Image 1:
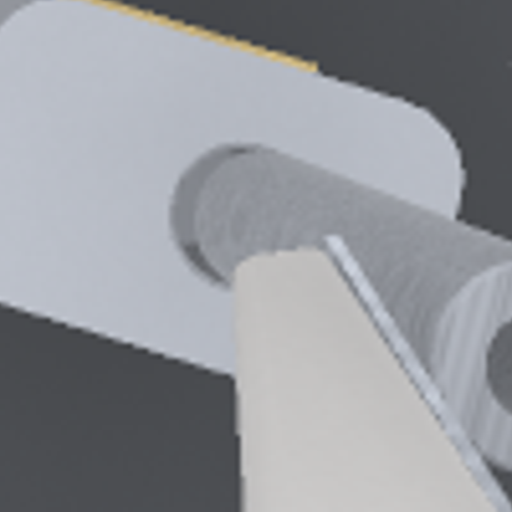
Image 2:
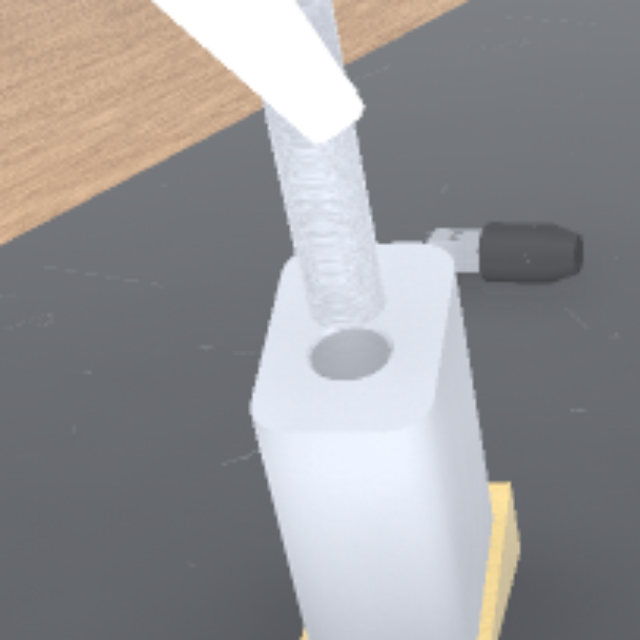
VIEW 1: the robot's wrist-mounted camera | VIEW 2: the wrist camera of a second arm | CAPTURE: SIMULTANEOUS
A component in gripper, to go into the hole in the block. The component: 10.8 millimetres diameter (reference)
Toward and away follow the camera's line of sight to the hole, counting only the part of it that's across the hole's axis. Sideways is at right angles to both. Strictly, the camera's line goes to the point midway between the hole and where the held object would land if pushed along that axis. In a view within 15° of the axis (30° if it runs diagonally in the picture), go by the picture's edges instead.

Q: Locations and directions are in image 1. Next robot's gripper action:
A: Shift the component 0.5 mm down in the image and 0.9 mm away from the camera. Then push it straight in.
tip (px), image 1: (264, 221)
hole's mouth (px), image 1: (244, 217)
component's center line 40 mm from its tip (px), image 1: (470, 330)
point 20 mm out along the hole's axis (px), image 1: (321, 260)
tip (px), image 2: (346, 302)
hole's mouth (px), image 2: (350, 351)
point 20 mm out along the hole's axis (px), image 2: (326, 236)
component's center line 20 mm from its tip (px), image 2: (323, 183)
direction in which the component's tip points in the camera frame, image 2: [0.05, 0.68, 0.73]
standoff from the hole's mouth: 8.0 mm
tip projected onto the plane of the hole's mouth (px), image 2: (355, 347)
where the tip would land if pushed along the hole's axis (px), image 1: (236, 206)
